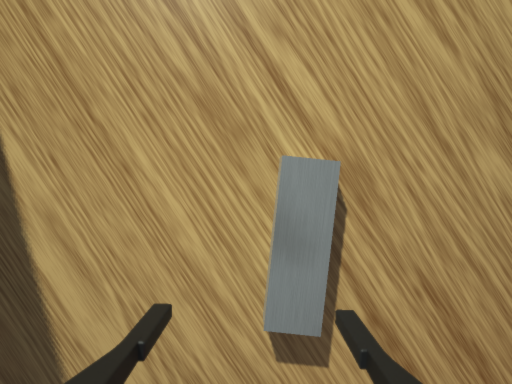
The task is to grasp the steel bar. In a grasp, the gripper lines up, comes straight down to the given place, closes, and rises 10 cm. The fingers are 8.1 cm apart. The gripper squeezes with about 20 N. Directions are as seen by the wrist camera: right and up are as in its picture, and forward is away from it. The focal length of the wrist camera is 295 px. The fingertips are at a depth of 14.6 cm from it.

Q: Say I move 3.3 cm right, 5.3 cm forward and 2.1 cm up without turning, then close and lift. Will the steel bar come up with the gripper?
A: No.

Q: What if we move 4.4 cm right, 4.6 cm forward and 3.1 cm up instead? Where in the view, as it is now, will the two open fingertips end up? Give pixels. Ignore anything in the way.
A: [259, 236] and [383, 240]

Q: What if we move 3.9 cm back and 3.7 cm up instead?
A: [142, 251] and [363, 259]

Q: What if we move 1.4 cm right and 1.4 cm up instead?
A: [199, 282] and [362, 288]

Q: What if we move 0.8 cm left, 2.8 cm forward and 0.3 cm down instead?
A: [172, 297] and [309, 302]

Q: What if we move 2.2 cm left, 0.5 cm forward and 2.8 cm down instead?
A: [131, 362] and [289, 368]

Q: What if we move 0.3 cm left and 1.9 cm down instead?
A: [166, 349] and [329, 355]

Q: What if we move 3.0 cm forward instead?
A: [186, 290] and [321, 295]

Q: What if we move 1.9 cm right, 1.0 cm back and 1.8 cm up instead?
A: [206, 282] and [382, 288]
